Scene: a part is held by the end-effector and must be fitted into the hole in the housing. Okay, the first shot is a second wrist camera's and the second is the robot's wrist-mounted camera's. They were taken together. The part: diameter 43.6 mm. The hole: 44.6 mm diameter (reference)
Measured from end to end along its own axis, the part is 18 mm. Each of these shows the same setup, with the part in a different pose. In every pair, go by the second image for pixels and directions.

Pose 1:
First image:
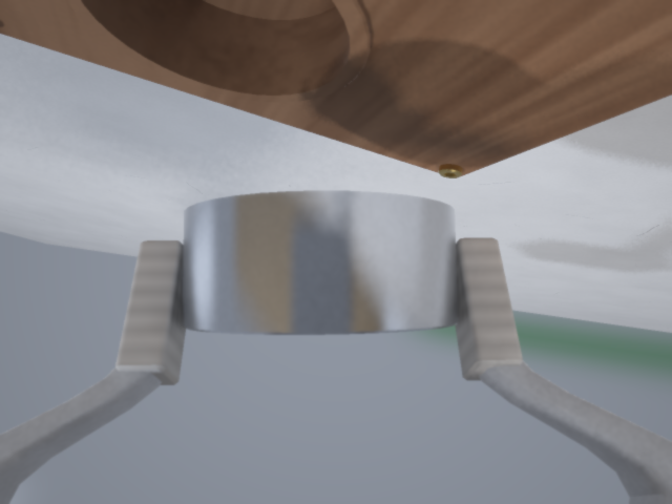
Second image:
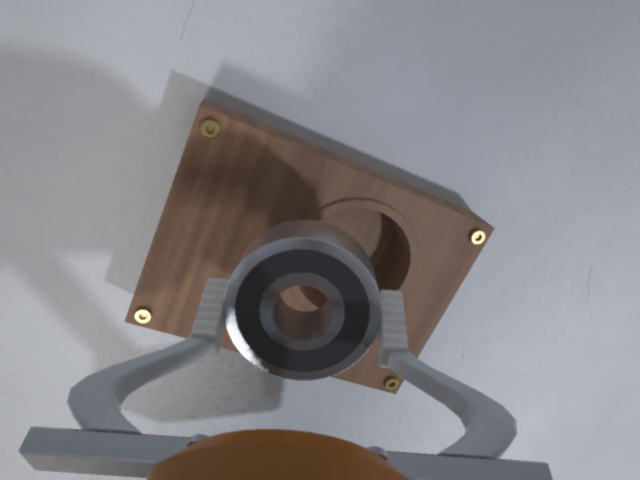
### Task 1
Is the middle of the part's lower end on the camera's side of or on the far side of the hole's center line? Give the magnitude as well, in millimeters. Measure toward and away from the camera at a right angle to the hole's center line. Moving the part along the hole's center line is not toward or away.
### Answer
camera's side, 13.7 mm
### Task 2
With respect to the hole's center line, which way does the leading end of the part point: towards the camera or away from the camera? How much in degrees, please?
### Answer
away, 8.4°
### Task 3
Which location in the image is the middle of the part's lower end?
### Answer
(305, 287)
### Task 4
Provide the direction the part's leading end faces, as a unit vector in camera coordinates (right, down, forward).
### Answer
[0.02, -0.31, 0.95]

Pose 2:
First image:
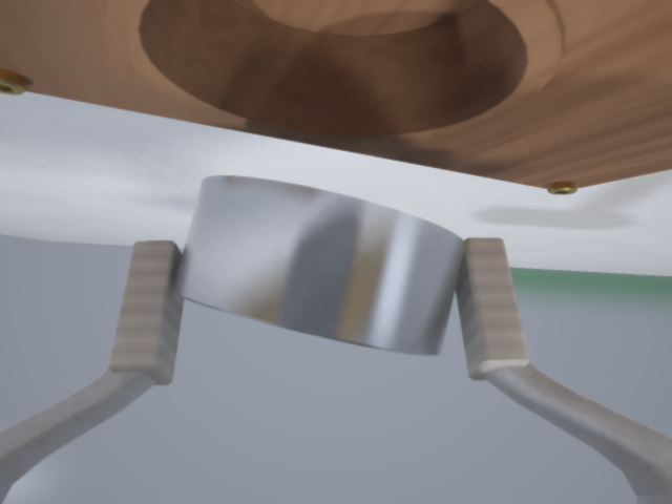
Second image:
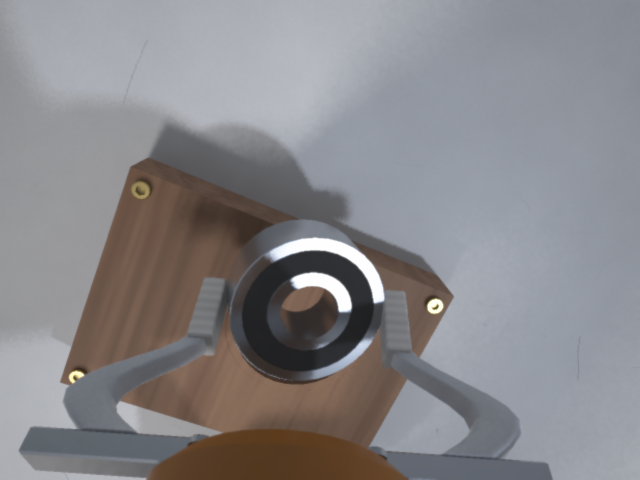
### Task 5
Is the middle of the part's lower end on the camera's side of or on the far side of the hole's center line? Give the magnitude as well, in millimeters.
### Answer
camera's side, 22.8 mm
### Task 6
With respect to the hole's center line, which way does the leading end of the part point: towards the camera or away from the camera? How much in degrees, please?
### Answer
towards, 0.7°
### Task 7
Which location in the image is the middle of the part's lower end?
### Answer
(298, 287)
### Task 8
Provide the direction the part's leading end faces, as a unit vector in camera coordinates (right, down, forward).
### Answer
[-0.22, -0.31, 0.92]

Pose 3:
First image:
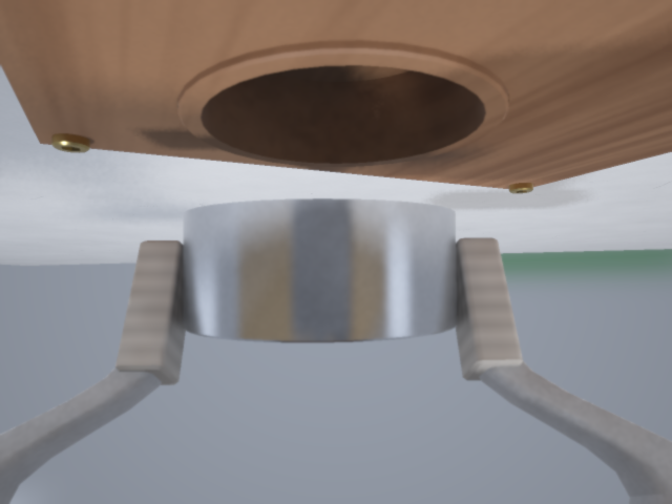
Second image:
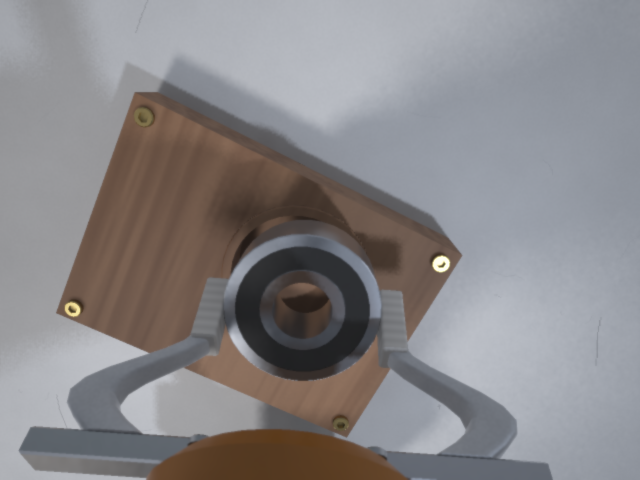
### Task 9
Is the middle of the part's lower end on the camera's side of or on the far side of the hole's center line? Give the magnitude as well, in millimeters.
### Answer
camera's side, 3.3 mm
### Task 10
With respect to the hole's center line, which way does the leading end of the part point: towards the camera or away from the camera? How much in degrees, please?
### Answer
away, 2.7°
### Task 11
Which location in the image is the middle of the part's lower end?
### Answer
(305, 288)
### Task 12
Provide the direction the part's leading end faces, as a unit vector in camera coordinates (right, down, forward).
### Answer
[0.01, -0.26, 0.96]

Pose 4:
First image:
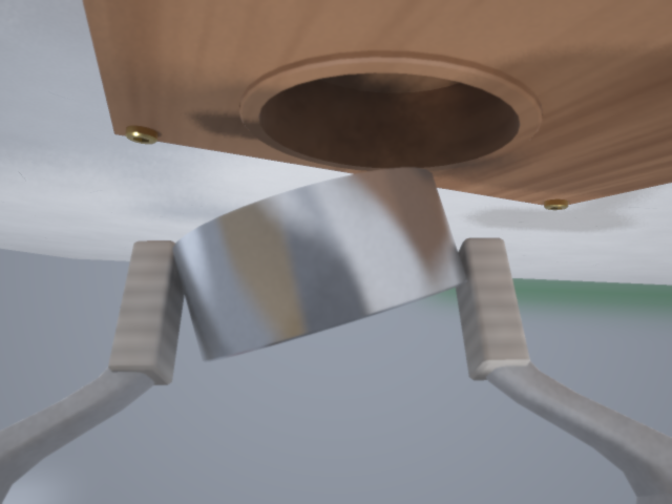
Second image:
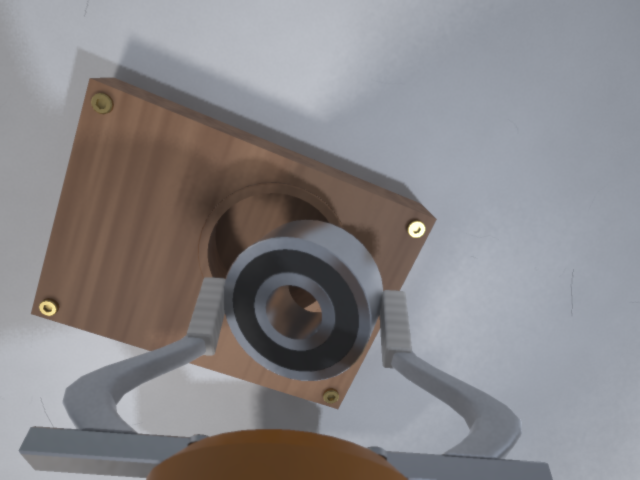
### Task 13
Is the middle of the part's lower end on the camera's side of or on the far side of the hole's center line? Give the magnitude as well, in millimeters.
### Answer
far side, 3.5 mm
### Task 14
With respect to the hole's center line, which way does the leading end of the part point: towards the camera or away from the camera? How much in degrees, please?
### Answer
away, 1.0°
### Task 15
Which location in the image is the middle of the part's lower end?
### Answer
(313, 287)
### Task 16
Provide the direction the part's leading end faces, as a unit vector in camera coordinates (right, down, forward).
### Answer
[0.30, -0.30, 0.91]

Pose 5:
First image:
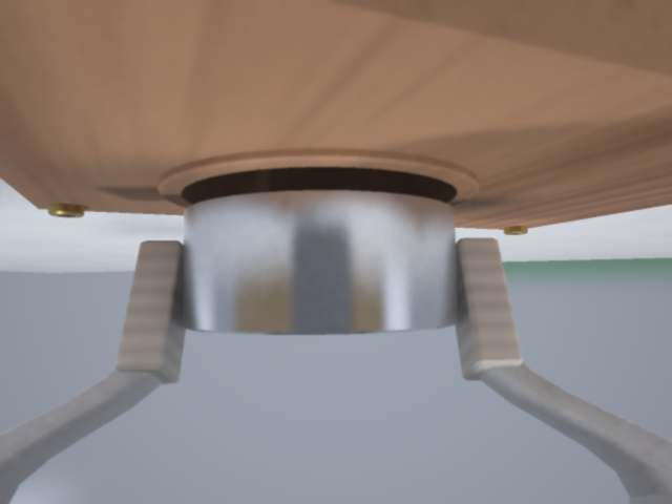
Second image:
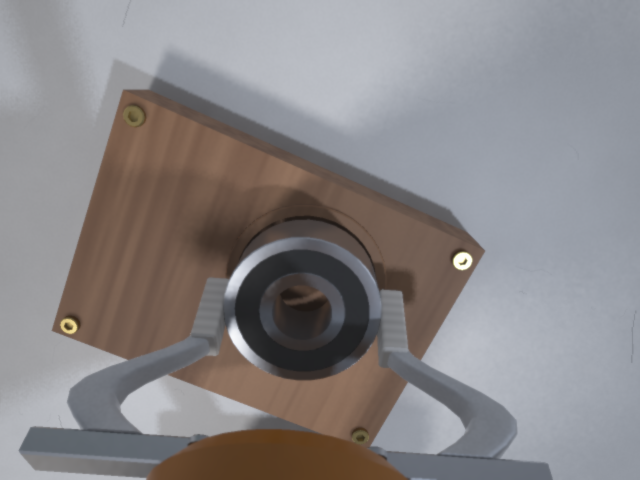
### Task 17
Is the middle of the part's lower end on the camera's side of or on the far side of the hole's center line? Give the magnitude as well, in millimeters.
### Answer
0.0 mm
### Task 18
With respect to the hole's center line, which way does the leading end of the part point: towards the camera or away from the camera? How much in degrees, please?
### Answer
0.0°
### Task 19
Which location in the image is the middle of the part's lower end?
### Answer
(305, 287)
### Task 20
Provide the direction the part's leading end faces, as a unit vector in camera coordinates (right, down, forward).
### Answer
[0.02, -0.31, 0.95]

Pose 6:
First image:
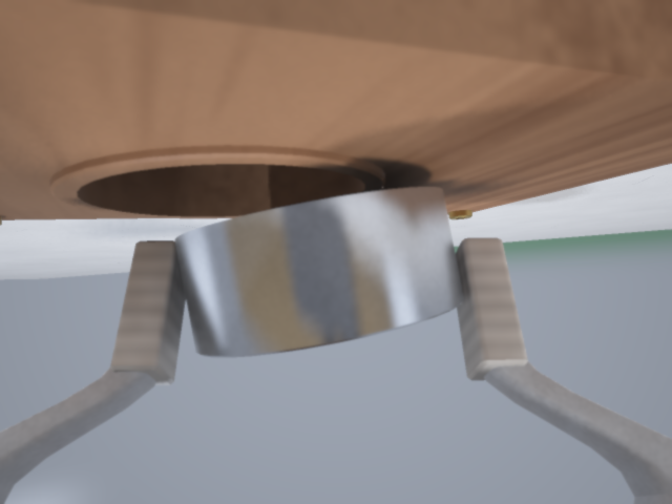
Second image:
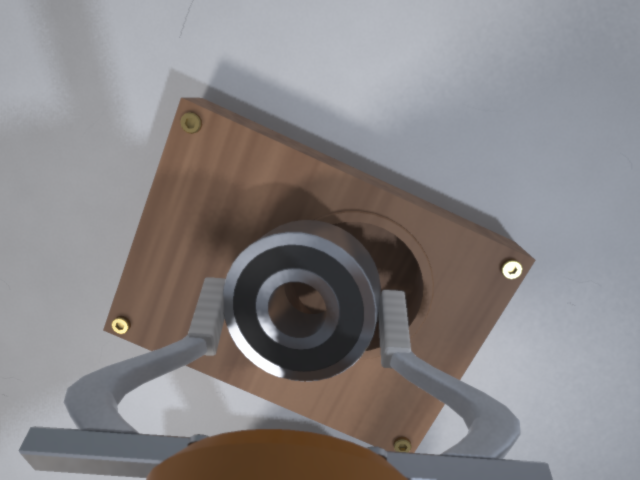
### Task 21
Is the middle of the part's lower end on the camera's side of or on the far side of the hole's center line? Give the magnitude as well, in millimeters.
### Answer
camera's side, 0.1 mm
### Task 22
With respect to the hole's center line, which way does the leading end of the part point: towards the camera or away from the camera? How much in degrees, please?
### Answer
away, 2.2°
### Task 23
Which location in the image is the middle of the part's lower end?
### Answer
(310, 289)
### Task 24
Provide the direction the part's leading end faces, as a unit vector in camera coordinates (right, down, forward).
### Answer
[0.19, -0.23, 0.95]
